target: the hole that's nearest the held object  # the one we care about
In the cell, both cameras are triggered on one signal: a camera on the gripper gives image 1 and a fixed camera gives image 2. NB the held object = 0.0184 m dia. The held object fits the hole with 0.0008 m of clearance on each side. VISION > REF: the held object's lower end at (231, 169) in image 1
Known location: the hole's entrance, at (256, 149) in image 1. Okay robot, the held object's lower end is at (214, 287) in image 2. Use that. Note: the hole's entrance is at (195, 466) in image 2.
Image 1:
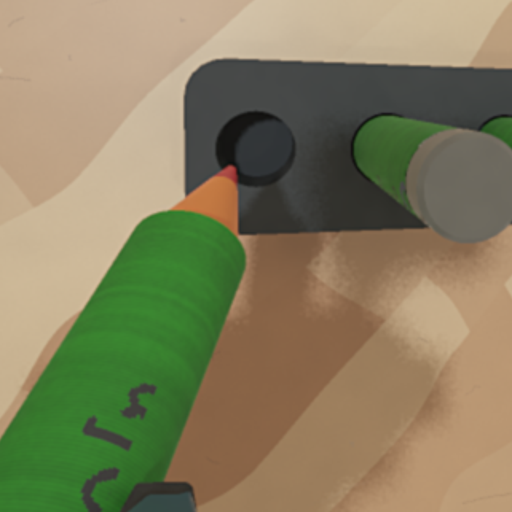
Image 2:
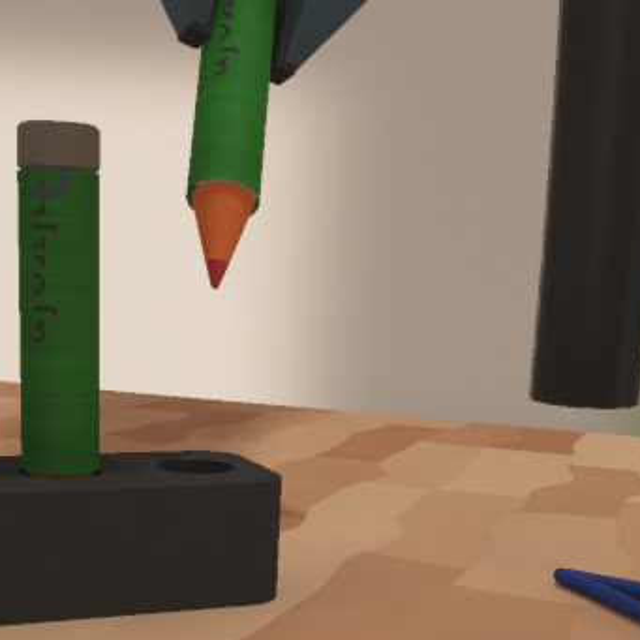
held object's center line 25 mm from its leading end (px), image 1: (187, 257)
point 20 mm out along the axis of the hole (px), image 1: (255, 156)
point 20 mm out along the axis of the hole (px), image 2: (197, 386)
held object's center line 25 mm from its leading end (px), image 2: (223, 198)
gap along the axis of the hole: 4.39 cm
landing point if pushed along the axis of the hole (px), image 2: (210, 465)
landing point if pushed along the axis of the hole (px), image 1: (239, 150)
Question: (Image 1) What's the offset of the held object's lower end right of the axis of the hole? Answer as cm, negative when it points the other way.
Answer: -0.41
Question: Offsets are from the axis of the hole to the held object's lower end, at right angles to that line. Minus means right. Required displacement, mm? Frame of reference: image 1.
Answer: -4.1 mm
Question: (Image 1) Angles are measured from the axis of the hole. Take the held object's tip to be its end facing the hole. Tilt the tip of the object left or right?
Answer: Left
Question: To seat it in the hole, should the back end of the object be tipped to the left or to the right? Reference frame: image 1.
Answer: right
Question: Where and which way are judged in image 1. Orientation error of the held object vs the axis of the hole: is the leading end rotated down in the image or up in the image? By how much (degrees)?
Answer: up, 28°
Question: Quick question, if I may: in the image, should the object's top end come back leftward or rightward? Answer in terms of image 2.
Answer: It should come back 3° leftward.
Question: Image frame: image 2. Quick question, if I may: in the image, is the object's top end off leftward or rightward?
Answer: It is off 3° rightward.
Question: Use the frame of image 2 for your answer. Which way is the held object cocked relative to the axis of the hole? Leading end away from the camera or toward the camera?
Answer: toward
